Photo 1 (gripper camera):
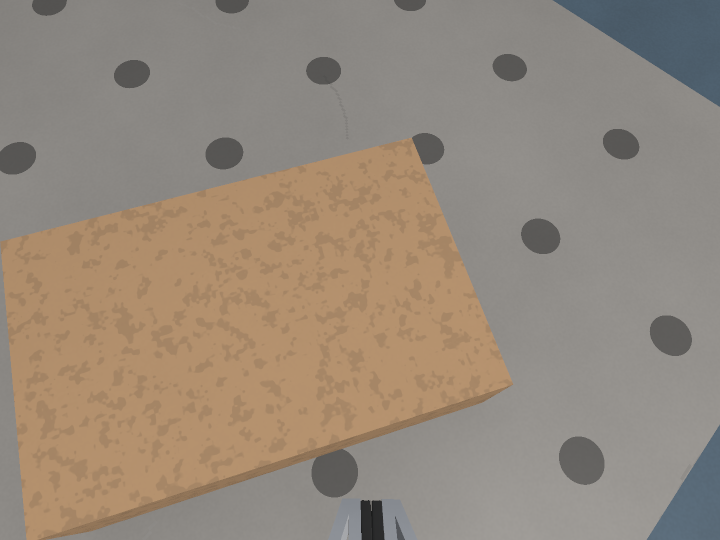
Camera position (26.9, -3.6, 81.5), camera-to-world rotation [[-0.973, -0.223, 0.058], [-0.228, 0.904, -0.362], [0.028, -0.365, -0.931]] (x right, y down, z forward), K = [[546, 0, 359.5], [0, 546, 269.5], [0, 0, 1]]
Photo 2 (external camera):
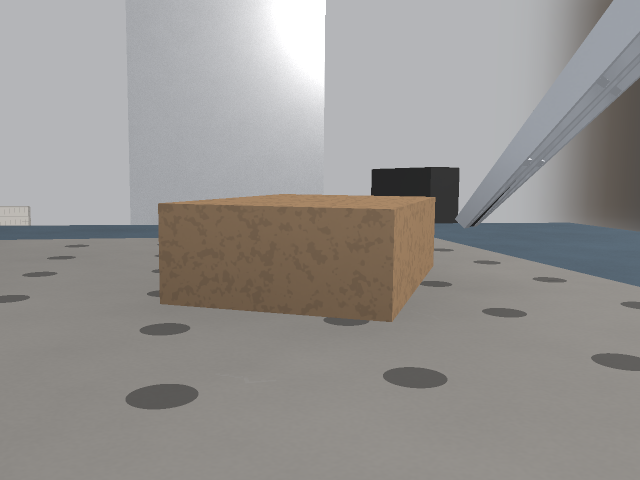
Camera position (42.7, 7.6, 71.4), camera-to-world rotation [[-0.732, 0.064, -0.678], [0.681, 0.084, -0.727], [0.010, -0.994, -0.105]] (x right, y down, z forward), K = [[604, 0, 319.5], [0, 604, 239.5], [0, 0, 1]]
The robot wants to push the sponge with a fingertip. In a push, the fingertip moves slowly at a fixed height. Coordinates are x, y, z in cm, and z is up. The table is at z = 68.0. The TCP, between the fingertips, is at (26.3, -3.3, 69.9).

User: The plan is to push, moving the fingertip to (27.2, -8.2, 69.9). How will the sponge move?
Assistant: It slides, and turns counterclockwise by about 35° (seen from above).
